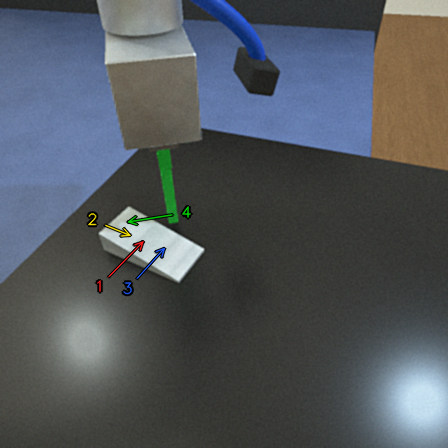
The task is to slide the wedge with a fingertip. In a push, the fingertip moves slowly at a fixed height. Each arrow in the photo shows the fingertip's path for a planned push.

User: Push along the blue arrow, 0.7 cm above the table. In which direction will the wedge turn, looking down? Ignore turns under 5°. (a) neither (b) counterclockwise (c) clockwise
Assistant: b
